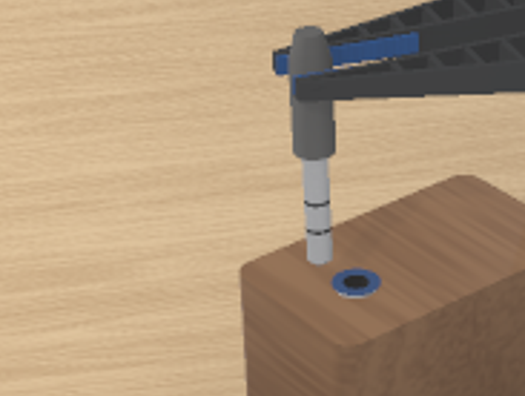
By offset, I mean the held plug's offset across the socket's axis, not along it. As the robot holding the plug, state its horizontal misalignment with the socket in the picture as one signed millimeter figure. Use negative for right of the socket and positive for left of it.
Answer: +8.8 mm
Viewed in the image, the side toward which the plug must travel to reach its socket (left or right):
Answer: Right
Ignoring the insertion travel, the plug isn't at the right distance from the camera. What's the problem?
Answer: It's too close to the camera.
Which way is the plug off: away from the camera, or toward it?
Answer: toward
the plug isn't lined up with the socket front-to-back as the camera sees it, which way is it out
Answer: forward, toward the camera
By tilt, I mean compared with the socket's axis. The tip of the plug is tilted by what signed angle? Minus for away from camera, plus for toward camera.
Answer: +3°
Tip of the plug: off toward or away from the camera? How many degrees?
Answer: Toward, 3°
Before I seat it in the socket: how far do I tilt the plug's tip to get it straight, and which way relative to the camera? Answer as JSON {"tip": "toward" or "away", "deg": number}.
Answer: {"tip": "away", "deg": 3}
